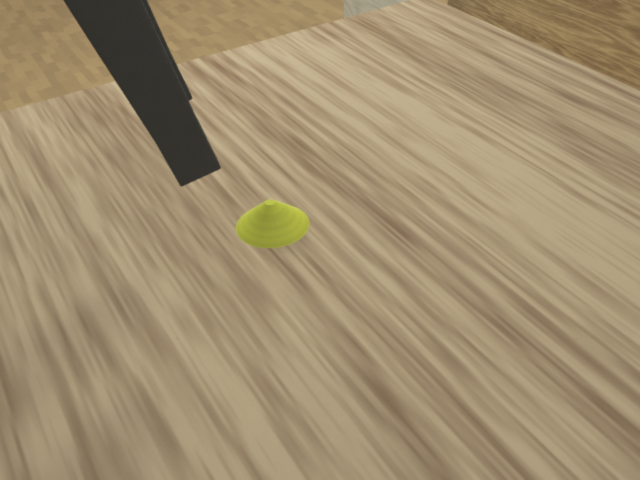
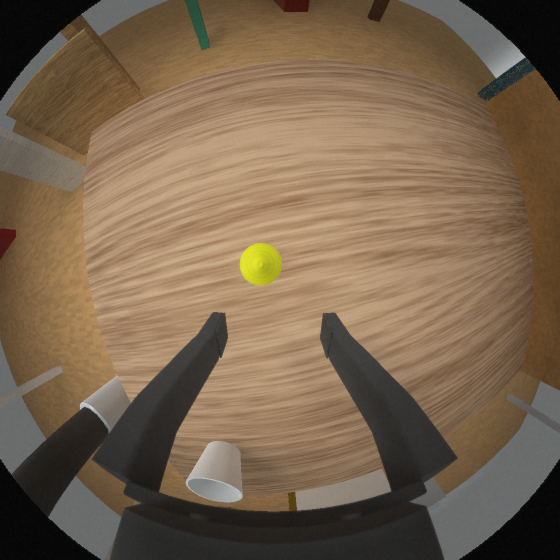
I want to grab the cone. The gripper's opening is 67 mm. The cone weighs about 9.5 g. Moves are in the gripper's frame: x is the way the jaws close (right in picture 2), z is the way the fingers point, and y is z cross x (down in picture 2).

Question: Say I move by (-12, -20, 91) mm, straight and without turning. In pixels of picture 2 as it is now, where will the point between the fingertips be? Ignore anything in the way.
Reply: (263, 264)

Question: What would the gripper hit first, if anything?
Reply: The table

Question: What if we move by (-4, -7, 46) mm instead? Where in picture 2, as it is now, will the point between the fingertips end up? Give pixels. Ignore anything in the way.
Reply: (269, 291)
